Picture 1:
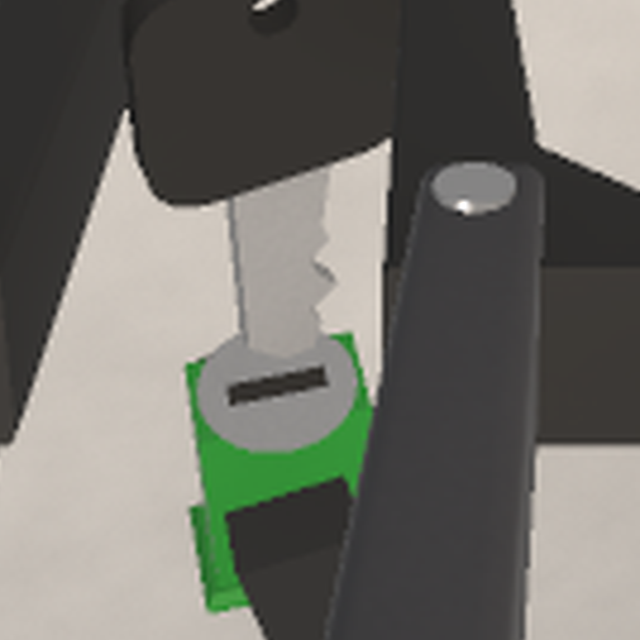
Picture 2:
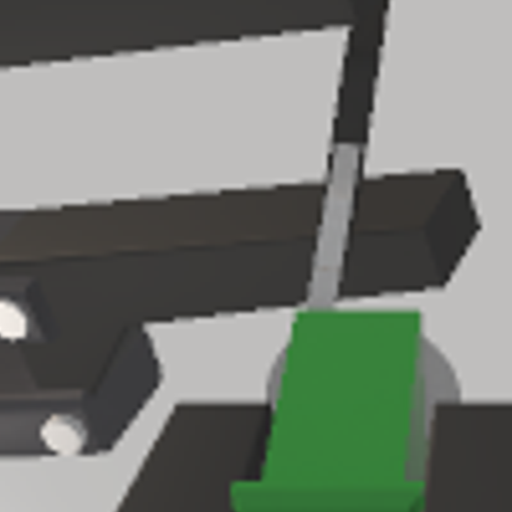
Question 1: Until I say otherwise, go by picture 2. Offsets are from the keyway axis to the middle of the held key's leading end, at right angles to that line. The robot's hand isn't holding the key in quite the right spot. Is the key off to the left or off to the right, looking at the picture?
It's off to the left.
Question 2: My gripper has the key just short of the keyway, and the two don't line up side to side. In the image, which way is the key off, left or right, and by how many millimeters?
Left, 4 mm
